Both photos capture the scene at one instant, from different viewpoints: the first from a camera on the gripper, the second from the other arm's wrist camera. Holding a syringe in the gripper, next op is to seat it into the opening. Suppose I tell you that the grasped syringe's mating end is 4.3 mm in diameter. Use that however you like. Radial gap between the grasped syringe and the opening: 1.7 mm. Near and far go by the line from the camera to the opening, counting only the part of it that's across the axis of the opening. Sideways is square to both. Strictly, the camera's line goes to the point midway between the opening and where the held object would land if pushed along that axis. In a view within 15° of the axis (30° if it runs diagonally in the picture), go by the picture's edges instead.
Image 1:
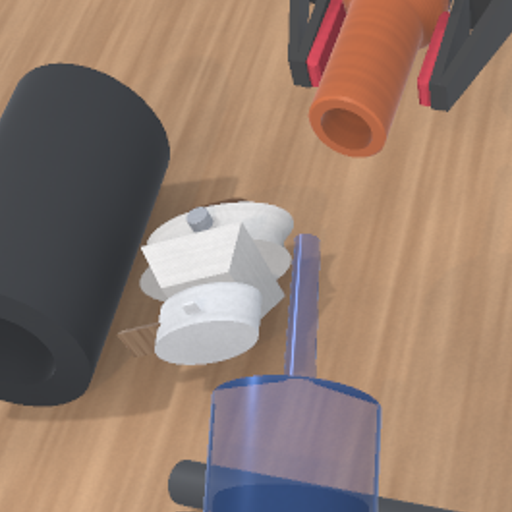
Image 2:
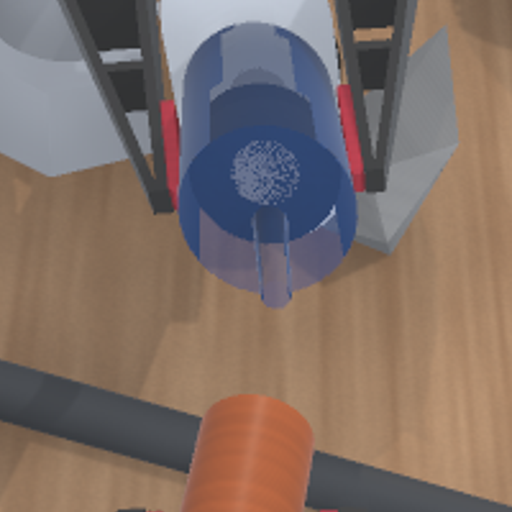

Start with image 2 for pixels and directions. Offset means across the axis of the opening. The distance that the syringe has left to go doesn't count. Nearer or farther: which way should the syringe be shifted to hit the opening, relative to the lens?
Farther
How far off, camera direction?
1.0 mm too close to the camera.
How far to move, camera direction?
1.0 mm away from the camera.
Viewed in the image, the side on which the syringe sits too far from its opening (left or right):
Left
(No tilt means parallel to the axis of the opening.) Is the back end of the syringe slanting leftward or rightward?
It slants leftward.
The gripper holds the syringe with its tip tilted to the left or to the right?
The tip is tilted to the right.
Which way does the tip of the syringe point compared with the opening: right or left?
Right
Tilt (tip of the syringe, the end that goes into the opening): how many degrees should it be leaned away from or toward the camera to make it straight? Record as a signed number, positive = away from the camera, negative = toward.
15°
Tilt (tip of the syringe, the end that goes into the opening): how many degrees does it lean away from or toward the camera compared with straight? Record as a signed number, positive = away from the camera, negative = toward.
-15°
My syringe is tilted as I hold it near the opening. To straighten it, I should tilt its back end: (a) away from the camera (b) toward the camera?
b
